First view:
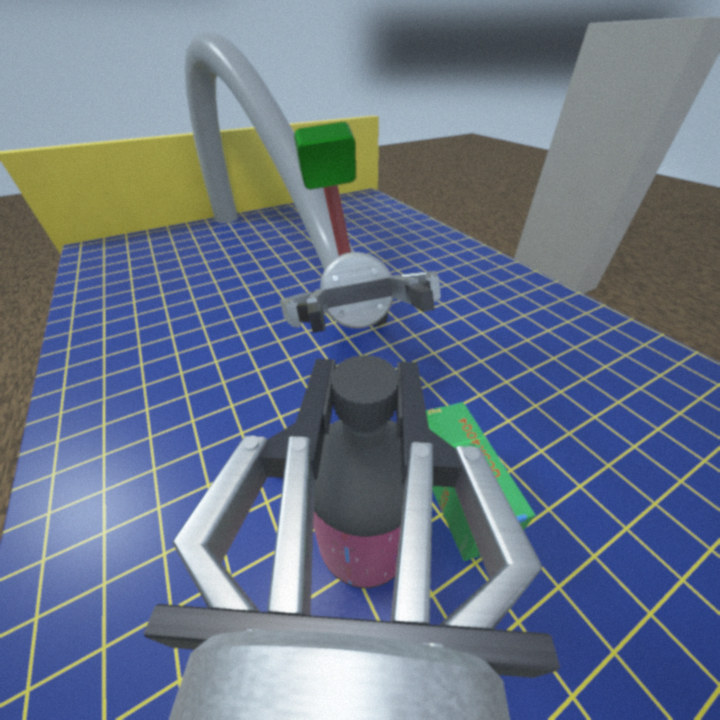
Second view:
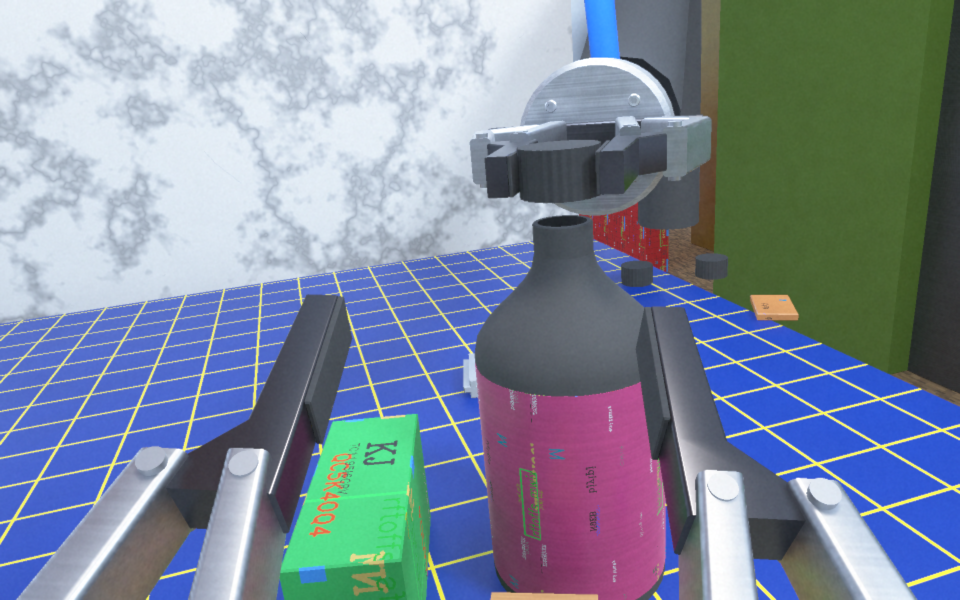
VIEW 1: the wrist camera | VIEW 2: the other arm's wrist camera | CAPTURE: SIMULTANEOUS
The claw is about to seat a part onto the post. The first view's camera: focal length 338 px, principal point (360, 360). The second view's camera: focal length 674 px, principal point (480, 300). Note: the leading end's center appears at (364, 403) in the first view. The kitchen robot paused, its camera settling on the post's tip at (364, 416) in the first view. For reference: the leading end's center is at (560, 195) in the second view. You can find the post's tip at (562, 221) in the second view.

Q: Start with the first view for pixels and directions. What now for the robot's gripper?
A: It's lined up and straight, so guide it straight on.
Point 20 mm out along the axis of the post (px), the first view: (364, 384)
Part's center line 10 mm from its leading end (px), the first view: (364, 387)
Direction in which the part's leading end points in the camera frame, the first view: [0.01, 0.74, 0.68]
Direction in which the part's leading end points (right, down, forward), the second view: [0.08, 0.94, 0.32]
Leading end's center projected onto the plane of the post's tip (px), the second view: (561, 221)
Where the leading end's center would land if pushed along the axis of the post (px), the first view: (364, 416)
